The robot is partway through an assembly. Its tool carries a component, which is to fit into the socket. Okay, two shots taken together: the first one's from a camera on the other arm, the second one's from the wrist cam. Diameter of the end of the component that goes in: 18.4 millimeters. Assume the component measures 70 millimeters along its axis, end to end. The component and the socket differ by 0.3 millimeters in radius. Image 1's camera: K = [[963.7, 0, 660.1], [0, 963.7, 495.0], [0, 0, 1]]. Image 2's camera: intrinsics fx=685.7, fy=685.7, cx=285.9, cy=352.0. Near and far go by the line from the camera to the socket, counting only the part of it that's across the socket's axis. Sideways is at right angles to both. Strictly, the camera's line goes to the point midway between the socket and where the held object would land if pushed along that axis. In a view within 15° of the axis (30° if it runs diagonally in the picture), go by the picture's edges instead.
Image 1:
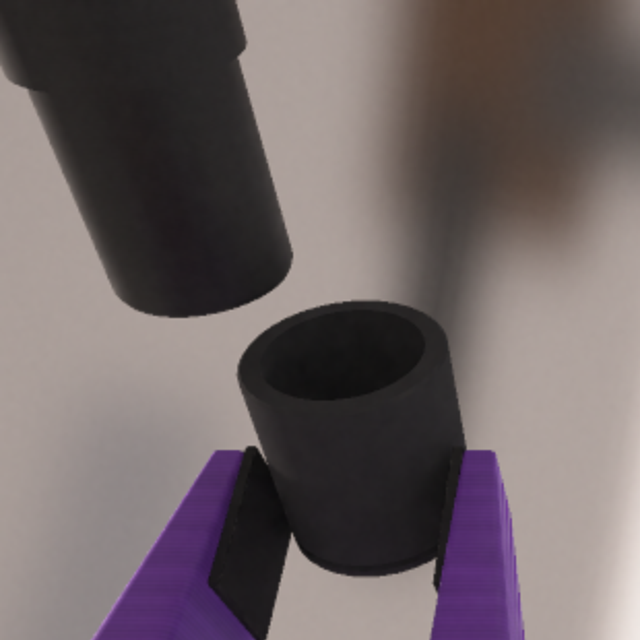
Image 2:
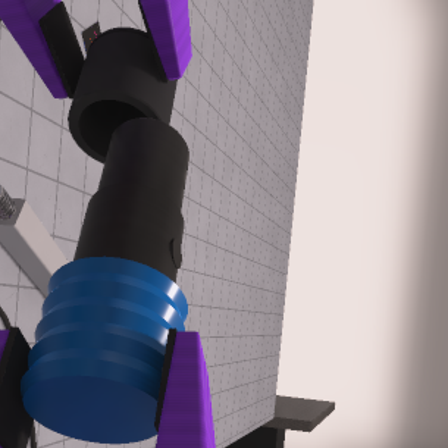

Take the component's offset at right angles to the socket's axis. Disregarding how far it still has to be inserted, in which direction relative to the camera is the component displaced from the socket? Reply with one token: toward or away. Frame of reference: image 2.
toward

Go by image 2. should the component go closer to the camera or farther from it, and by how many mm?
farther from the camera, 8.3 mm

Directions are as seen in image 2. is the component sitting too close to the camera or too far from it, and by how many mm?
too close to the camera, 8.3 mm

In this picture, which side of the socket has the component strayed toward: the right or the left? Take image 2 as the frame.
It has strayed toward the right.

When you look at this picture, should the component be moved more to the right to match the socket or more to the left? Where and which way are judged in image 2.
left
